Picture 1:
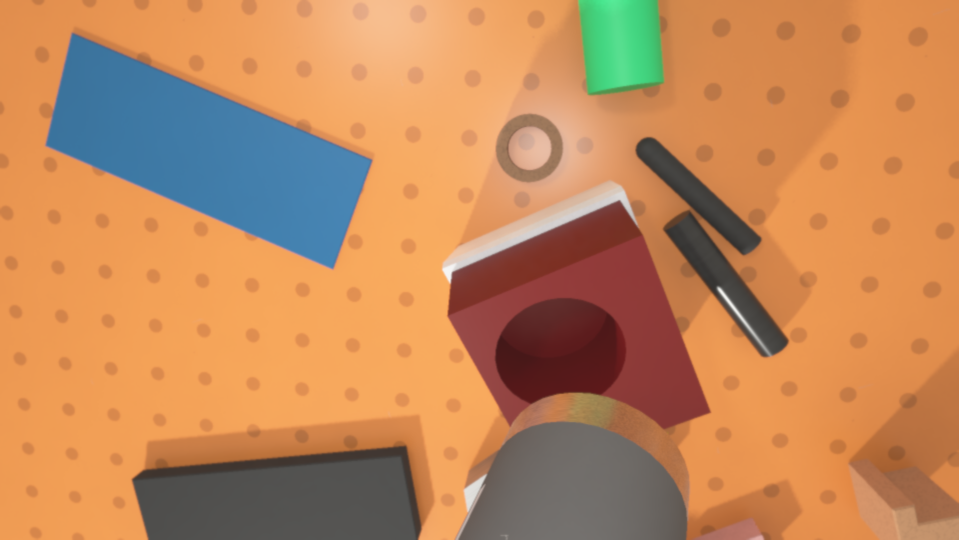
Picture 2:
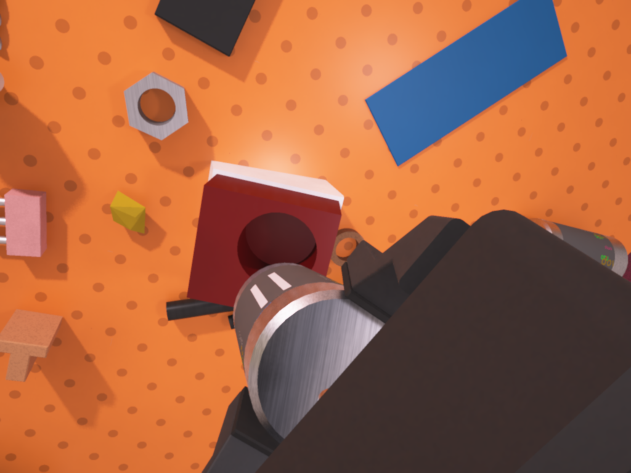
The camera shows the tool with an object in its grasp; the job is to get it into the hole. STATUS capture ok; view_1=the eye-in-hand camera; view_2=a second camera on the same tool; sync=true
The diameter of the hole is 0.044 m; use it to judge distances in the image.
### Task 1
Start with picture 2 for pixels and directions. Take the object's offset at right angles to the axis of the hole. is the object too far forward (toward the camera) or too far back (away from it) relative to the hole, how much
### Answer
too far back, 4.3 mm
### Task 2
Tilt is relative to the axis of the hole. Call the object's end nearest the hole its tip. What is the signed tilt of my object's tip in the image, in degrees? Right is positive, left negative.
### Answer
-10°
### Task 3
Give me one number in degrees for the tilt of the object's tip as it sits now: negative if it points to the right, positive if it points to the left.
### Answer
+10°
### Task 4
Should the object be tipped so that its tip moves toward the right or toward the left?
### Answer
Its tip should move toward the right.
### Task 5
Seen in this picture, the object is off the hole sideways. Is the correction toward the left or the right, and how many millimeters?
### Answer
Toward the left, 8.8 mm
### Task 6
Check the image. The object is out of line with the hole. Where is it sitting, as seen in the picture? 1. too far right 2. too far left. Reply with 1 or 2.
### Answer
1
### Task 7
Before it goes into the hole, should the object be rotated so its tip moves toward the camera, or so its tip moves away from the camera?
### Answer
It should be rotated so its tip moves toward the camera.
